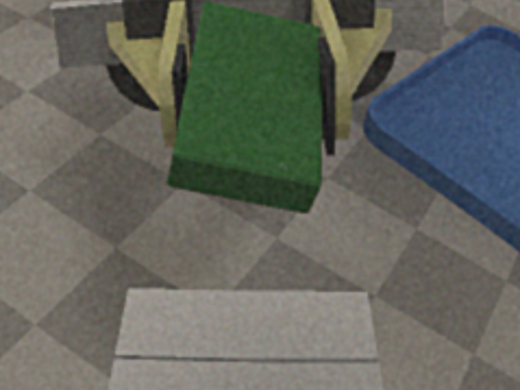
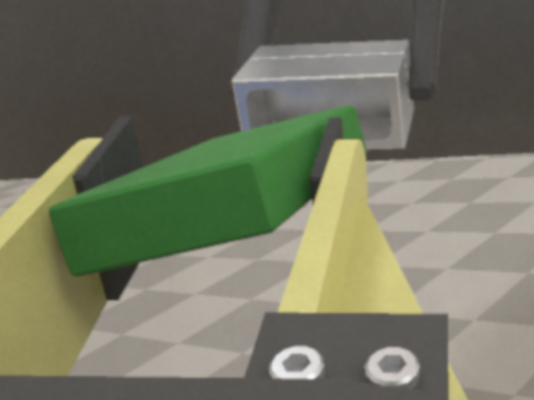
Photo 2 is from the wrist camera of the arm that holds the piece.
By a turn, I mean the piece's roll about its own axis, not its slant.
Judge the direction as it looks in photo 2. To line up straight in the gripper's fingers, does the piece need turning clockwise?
yes

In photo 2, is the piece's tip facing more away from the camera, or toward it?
away

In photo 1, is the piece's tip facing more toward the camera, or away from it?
toward
